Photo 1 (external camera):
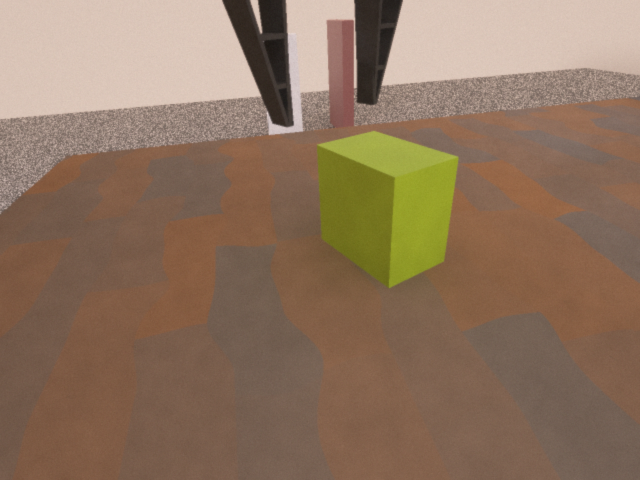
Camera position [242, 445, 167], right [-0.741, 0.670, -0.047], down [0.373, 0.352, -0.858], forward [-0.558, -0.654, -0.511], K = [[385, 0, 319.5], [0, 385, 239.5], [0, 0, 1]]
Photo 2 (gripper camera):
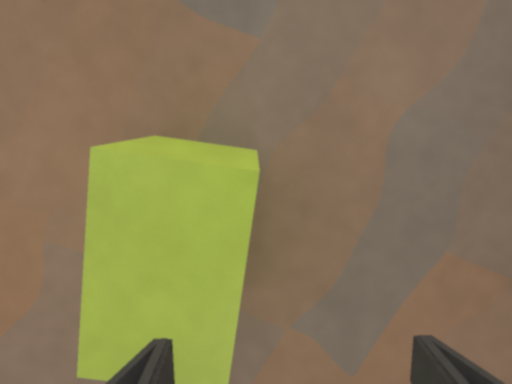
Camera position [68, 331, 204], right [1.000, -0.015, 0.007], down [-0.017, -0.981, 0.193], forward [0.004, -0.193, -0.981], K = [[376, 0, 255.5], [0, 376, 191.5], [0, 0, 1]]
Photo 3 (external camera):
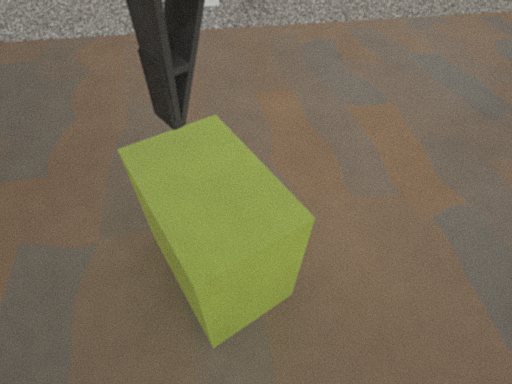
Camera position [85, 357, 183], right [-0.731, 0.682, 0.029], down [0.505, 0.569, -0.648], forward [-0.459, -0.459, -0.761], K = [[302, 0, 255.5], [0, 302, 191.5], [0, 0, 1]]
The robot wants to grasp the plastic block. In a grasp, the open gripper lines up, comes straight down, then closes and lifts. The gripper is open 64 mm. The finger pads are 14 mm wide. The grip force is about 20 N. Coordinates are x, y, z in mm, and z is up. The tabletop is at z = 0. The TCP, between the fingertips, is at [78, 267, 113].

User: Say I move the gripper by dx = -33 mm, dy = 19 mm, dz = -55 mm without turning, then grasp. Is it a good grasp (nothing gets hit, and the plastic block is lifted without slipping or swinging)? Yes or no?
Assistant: No

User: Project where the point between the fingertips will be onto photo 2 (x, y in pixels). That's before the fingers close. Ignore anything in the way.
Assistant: [197, 233]
